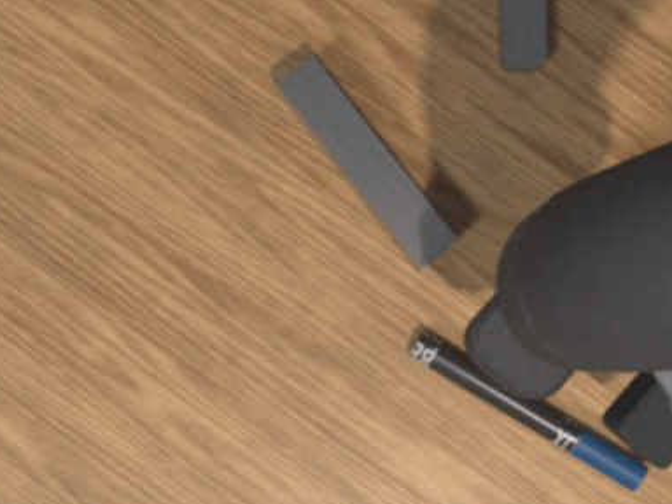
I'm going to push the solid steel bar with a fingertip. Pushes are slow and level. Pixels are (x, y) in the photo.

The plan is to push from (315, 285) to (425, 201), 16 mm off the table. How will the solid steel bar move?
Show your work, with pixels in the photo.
In the photo, it goes mostly right.
The center of mass is at (365, 165).
The push's line passes below the center of mass.
Pushing right, below the center of mass, turns it counterclockwise.
Answer: It slides, and turns counterclockwise by about 30° (seen from above).
